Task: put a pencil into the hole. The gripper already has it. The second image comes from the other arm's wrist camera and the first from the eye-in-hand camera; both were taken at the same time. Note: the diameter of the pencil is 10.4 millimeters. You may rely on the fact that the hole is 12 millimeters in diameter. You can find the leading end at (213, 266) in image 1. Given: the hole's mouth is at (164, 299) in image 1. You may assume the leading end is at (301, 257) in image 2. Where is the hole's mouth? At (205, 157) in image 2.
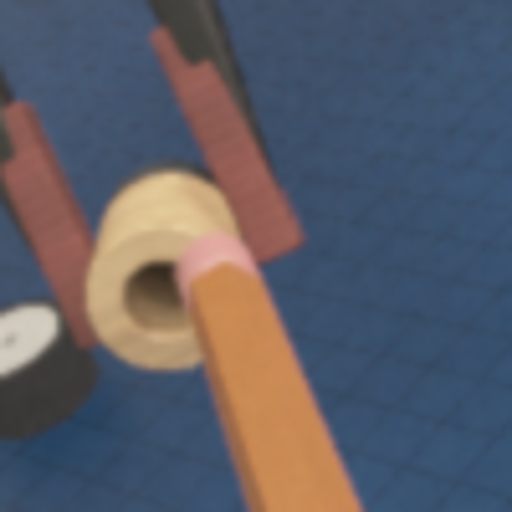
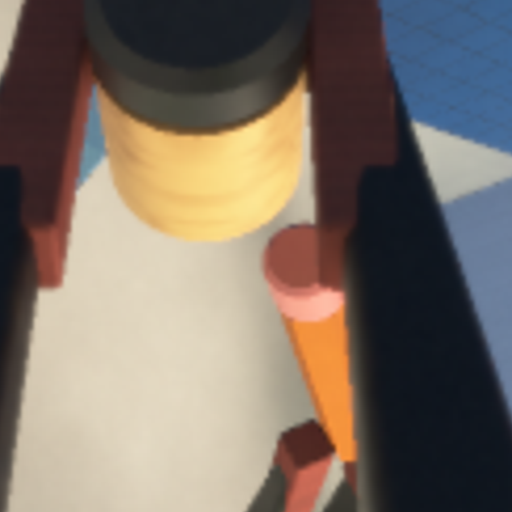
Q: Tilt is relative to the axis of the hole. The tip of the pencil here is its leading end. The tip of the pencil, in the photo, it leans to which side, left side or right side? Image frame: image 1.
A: left
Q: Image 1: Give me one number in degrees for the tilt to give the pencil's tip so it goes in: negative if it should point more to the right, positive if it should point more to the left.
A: -9°
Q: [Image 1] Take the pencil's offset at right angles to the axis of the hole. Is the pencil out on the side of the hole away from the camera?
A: No
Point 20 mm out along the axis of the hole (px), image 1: (156, 357)
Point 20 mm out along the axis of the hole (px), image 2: (210, 235)
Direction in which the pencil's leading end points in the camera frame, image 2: [-0.10, -0.56, -0.82]
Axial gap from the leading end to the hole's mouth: 14.3 mm
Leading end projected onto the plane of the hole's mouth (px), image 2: (305, 201)
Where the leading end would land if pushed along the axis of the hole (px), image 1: (216, 229)
